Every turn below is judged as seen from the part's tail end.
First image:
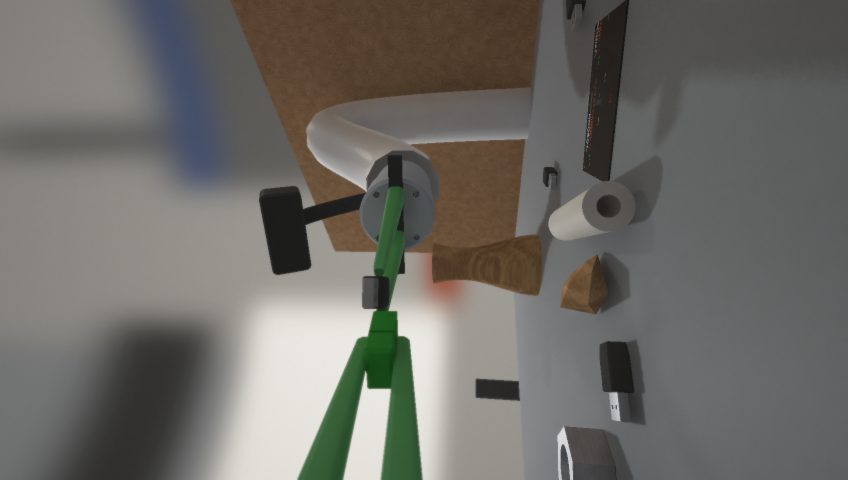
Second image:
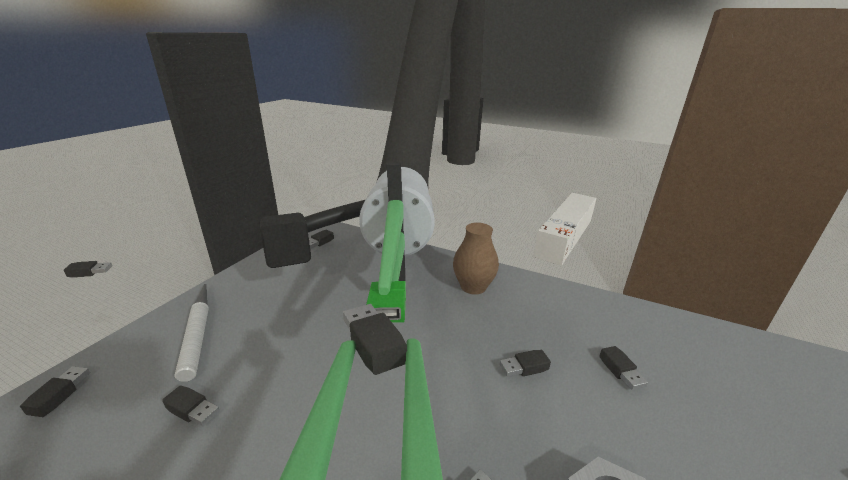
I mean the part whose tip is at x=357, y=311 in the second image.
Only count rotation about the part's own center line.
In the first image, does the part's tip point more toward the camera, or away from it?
toward
